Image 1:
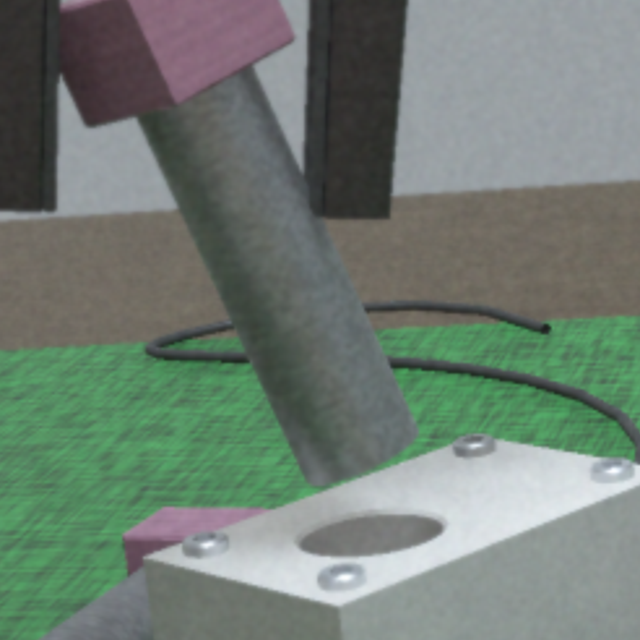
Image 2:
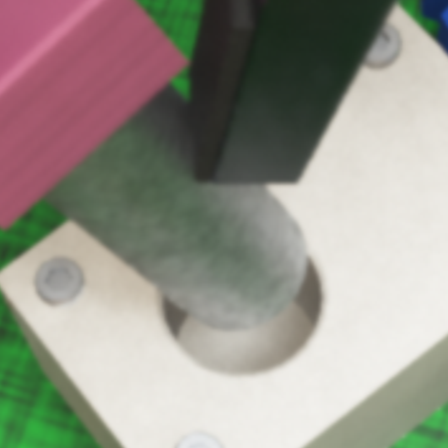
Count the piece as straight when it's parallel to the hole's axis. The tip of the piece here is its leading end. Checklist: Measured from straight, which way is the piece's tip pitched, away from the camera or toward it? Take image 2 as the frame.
The tip is pitched 2° toward the camera.
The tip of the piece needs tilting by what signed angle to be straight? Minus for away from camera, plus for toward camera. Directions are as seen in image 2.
-2°
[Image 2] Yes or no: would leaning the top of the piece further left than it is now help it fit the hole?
no
